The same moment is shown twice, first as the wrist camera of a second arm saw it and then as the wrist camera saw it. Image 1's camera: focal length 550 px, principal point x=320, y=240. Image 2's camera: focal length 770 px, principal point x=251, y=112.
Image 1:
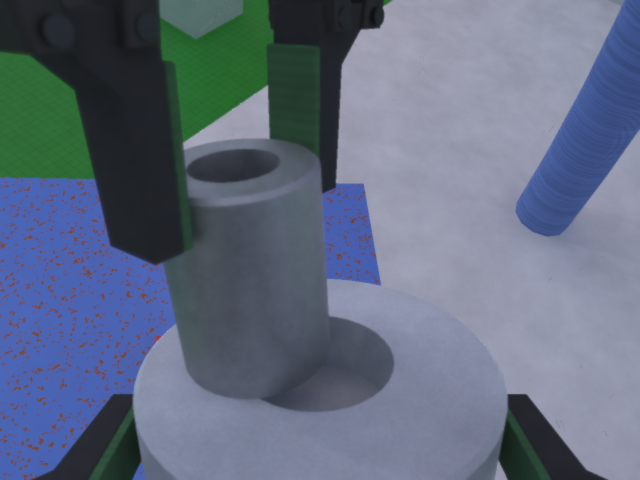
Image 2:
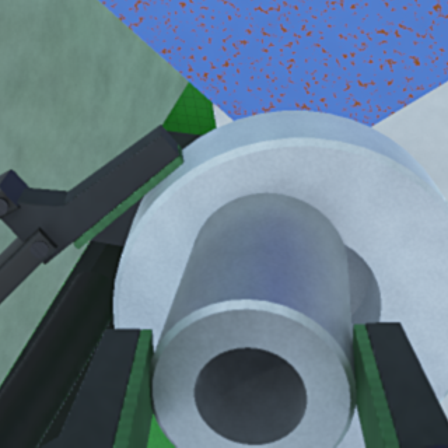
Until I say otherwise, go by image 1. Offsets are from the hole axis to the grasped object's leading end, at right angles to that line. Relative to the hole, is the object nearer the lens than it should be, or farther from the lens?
Farther
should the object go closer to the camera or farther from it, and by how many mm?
closer to the camera, 3 mm
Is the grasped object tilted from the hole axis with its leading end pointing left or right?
right
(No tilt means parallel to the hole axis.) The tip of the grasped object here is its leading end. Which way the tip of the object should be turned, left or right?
It should be turned to the left.
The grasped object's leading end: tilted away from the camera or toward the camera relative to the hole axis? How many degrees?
4° away
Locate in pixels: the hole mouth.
x=314, y=357
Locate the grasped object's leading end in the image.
x=258, y=345
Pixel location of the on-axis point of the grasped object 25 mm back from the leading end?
x=247, y=268
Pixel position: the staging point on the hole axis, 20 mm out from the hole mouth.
x=314, y=292
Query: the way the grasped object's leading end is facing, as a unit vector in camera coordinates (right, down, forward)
[0.05, 0.88, 0.48]
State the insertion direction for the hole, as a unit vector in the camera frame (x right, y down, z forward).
[-0.01, 0.91, 0.41]
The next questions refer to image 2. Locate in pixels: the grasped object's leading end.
x=269, y=265
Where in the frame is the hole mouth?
x=299, y=308
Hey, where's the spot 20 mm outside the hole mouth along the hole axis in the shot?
x=305, y=352
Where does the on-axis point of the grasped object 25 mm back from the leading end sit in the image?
x=261, y=318
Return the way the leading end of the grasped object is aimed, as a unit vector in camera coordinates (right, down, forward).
[0.09, -0.28, 0.96]
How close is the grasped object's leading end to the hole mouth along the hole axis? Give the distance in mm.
2 mm
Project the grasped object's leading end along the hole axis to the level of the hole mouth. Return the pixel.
x=268, y=261
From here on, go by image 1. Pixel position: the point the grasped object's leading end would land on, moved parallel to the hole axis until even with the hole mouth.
x=258, y=352
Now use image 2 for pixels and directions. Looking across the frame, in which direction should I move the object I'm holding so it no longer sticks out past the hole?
To the right.
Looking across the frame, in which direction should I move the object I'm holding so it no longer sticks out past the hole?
To the right.
